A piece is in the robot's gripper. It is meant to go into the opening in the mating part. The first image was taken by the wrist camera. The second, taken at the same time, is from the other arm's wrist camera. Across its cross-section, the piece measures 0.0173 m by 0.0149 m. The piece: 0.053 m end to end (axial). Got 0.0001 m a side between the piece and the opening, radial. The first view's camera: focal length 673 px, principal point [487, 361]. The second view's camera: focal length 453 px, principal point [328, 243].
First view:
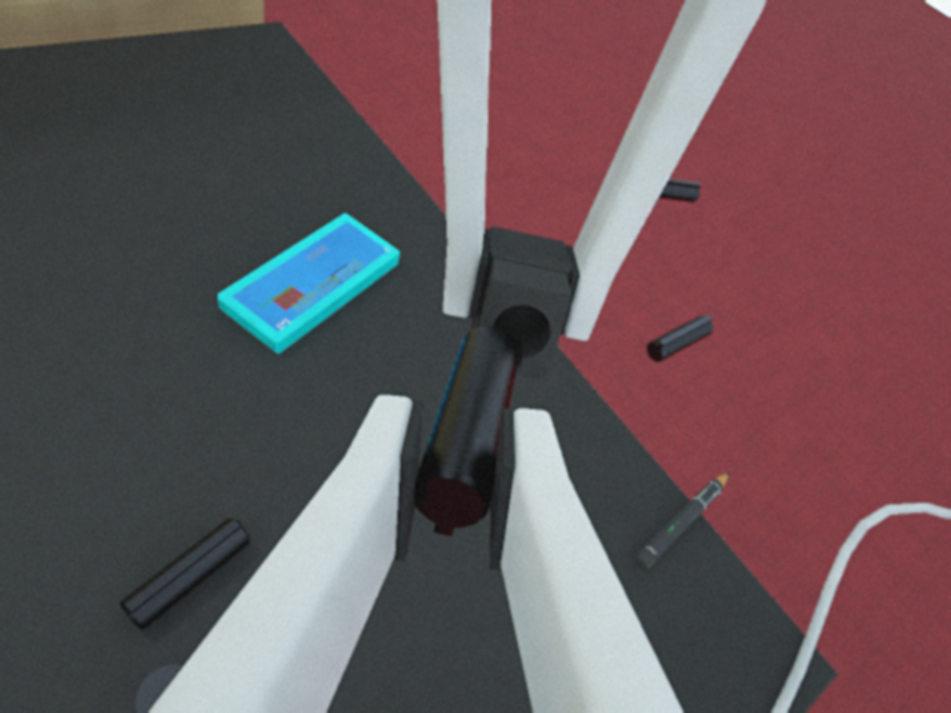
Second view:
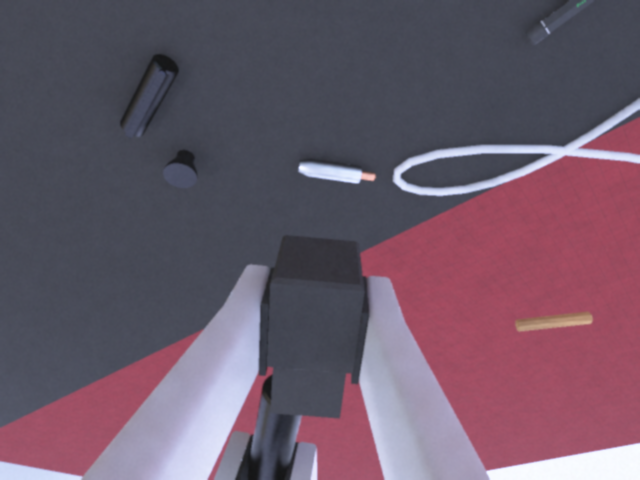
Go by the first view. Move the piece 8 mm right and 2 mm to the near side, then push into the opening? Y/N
No. Tilt the piece's rear end 8° right and 7° to the near side, pivoting on its tip. Then make that move, and guide it straight in.
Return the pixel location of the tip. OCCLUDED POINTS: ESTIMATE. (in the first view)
[490, 349]
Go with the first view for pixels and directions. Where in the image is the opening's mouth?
[521, 332]
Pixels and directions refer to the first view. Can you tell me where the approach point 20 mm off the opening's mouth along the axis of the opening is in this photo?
[523, 367]
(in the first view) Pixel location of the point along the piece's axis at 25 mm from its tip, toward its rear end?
[474, 411]
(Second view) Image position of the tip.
[285, 388]
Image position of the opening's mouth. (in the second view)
[307, 385]
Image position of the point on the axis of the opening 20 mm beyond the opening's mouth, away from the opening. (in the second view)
[303, 432]
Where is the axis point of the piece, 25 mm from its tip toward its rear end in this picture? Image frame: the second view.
[275, 433]
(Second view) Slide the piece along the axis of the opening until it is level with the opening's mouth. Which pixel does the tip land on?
[286, 374]
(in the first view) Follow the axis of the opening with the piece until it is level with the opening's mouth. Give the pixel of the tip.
[490, 340]
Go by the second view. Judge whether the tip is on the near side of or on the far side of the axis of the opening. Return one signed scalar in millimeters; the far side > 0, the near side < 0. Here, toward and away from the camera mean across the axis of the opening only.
4
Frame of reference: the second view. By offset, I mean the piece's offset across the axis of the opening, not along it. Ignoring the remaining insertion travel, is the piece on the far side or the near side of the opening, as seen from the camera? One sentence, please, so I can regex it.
It is on the far side.
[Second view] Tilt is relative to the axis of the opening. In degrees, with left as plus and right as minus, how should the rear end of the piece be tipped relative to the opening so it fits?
-6°
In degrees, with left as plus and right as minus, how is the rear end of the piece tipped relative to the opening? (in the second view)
+6°
